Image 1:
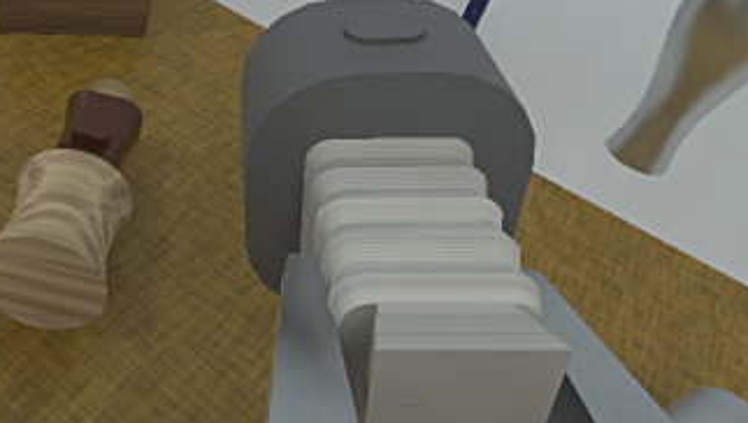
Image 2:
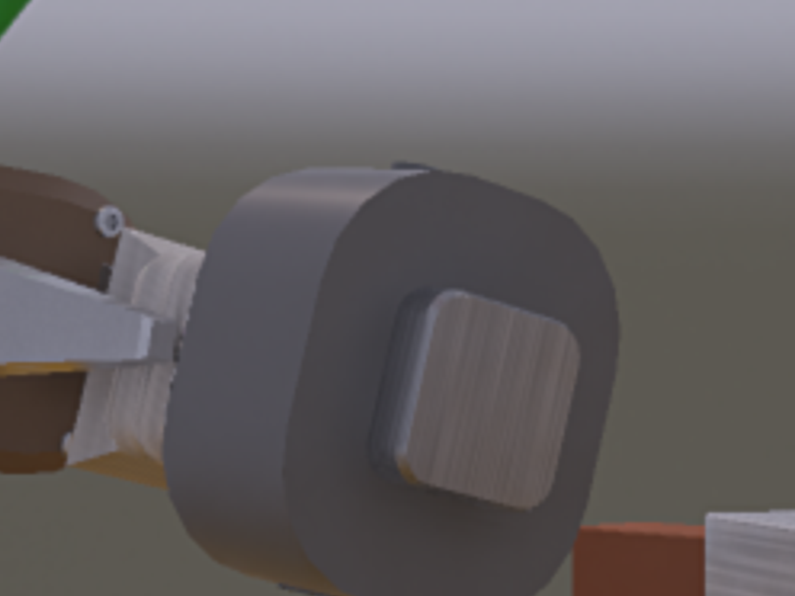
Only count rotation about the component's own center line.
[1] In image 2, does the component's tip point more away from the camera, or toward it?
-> Toward
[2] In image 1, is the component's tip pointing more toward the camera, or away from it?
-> Away
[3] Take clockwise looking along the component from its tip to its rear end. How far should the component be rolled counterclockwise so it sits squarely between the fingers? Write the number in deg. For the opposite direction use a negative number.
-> +6
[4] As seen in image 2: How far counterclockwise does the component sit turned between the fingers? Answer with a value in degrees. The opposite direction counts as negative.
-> -6
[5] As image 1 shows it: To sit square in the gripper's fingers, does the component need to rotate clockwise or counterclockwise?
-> Clockwise
